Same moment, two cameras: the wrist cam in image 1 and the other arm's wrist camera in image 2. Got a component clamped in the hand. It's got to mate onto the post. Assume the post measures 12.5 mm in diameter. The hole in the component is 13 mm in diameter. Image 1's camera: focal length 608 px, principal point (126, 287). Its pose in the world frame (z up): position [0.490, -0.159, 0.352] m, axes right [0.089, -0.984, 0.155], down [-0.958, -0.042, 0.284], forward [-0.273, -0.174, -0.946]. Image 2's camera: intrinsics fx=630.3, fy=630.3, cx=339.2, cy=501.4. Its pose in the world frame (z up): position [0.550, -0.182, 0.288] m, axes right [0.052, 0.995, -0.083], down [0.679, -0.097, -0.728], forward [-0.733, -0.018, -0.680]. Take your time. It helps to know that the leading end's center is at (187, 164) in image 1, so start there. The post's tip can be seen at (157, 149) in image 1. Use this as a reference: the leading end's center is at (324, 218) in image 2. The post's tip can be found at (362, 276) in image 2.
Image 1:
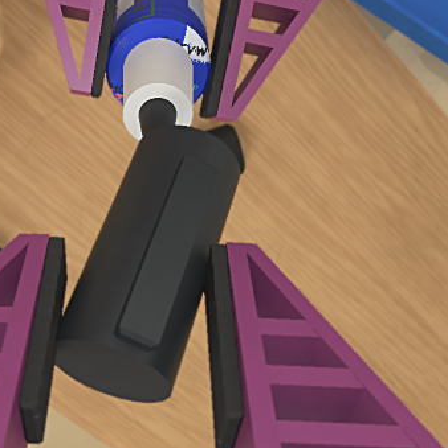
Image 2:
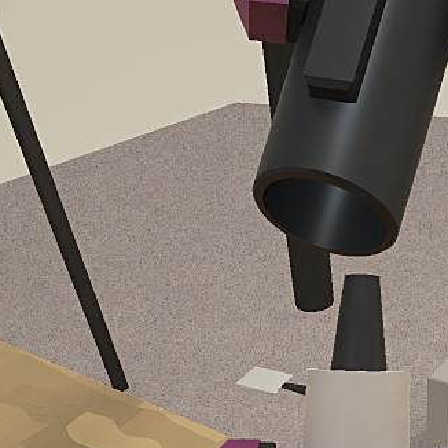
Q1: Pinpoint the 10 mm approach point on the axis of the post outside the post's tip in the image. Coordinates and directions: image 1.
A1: (157, 189)
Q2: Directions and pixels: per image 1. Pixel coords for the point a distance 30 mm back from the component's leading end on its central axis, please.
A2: (119, 345)
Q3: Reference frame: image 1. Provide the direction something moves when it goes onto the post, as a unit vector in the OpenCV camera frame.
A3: [0.04, -0.72, 0.69]
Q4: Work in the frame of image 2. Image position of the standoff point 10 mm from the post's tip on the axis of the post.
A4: (365, 174)
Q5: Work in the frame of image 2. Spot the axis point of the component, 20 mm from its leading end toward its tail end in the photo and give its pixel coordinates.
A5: (377, 38)
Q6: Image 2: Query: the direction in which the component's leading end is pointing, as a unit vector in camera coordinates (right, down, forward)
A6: [-0.27, 0.96, -0.06]
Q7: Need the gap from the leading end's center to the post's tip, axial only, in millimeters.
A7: 5.3 mm
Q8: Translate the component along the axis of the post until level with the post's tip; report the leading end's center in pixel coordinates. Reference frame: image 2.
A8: (323, 273)
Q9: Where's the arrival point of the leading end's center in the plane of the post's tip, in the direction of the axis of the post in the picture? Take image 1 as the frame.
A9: (186, 144)
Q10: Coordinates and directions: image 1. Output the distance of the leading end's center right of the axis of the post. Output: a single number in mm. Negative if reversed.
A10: +4.4
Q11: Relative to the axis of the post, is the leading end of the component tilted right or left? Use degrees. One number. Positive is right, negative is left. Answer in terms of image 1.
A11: +18
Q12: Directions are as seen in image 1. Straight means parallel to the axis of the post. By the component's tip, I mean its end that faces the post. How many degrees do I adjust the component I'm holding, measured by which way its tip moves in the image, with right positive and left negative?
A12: -18°
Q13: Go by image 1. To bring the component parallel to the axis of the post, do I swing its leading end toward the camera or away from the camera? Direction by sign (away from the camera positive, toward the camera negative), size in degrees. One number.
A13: +12
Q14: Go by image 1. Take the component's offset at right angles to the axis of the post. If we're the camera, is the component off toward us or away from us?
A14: toward us
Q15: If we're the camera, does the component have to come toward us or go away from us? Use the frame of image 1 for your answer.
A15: away from us
